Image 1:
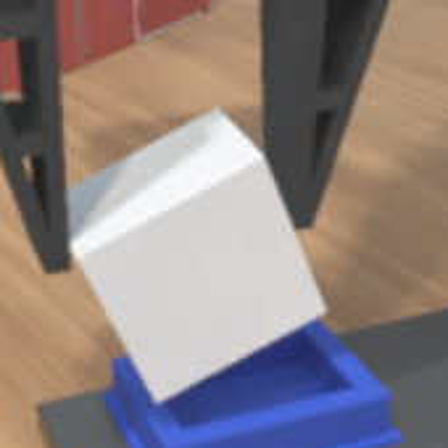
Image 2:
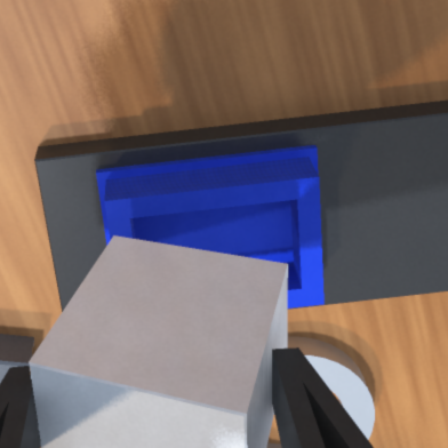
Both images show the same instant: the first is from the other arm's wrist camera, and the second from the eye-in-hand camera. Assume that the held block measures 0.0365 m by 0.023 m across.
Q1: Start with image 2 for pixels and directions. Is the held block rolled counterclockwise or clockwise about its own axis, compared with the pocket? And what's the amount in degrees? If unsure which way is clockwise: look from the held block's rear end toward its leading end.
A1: Clockwise, 3°
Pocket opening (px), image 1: [246, 376]
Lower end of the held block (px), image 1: [221, 327]
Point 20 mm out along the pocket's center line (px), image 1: [247, 292]
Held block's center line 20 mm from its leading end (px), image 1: [184, 251]
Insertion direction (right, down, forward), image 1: [0.05, 0.85, 0.52]
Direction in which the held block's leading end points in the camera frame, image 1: [0.40, 0.72, 0.57]
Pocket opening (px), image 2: [217, 254]
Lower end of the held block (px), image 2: [199, 295]
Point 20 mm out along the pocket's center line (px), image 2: [229, 314]
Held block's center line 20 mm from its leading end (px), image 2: [169, 365]
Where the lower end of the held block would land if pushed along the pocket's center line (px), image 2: [194, 257]
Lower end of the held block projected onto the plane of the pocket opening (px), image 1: [221, 382]

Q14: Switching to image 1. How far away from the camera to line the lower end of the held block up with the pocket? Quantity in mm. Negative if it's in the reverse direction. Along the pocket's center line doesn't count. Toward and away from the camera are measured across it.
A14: 2

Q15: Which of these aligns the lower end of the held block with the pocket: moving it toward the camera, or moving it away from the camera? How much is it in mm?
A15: Away, 2 mm

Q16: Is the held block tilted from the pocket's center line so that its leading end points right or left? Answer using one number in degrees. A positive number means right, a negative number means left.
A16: 20

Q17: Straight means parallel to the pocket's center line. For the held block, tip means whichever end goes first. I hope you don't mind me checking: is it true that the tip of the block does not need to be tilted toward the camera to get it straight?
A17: No

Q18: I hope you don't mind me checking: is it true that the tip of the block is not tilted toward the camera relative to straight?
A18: Yes
